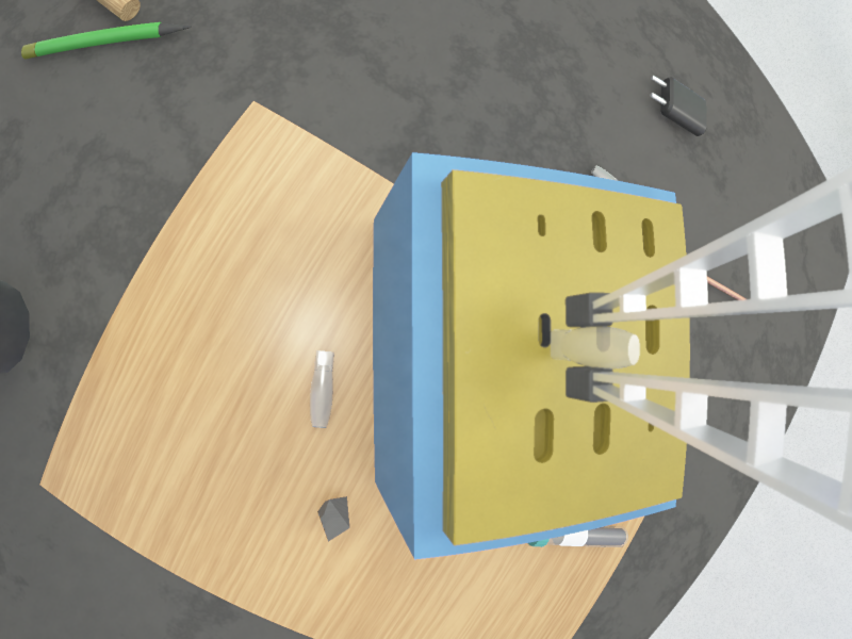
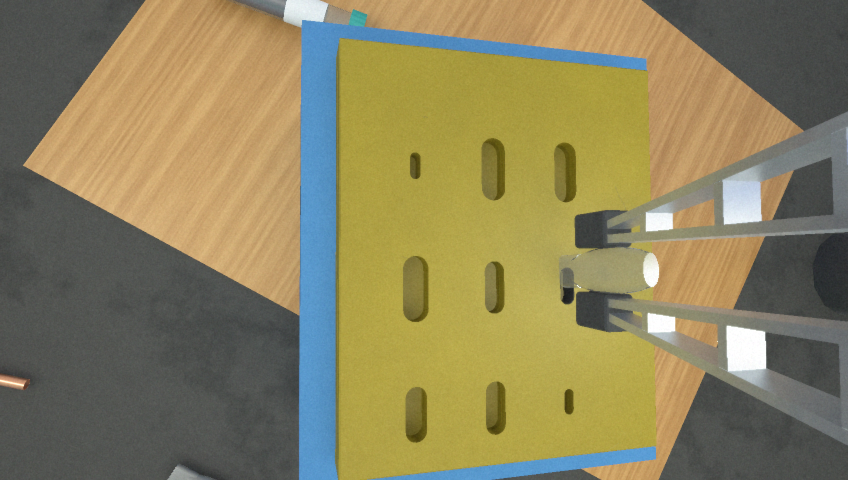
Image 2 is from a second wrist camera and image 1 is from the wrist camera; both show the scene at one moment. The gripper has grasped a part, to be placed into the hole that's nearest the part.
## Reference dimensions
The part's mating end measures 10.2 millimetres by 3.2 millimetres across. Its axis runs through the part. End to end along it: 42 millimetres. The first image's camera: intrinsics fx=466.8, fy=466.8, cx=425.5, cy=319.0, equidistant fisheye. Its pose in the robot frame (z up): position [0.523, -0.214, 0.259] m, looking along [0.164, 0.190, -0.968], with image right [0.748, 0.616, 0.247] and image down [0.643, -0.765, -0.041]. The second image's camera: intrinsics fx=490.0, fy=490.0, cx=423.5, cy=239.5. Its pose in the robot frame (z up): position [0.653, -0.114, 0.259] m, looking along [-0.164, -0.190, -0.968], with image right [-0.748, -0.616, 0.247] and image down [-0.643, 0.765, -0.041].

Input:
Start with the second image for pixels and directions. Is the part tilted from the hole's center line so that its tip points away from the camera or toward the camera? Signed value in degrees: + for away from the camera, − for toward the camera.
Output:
2
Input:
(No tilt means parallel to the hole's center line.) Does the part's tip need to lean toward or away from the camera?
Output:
It needs to lean toward the camera.
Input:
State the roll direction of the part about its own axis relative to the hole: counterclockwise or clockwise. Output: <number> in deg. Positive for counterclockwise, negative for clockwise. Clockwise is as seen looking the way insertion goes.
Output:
0
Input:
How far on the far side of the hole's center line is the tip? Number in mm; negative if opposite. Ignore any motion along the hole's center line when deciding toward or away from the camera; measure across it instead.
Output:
-2.9
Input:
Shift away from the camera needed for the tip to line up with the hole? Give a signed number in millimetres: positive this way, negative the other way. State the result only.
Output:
2.9
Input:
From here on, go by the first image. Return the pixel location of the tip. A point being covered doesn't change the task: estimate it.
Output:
(554, 344)
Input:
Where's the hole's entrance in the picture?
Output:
(544, 330)
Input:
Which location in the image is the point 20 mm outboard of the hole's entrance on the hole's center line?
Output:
(575, 329)
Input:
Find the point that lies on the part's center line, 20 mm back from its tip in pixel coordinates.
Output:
(587, 346)
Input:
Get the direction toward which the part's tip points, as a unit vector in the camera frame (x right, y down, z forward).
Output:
[-0.28, 0.01, 0.96]
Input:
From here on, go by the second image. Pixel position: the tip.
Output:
(563, 271)
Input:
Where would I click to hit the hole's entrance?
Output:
(567, 285)
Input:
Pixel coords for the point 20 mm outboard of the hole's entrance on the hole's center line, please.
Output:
(604, 289)
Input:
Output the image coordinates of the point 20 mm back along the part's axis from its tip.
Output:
(598, 270)
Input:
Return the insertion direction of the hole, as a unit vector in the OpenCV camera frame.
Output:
[-0.25, 0.04, 0.97]
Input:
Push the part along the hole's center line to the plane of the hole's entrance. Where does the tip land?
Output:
(559, 271)
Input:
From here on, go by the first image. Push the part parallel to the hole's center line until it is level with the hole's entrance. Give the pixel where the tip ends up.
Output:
(551, 344)
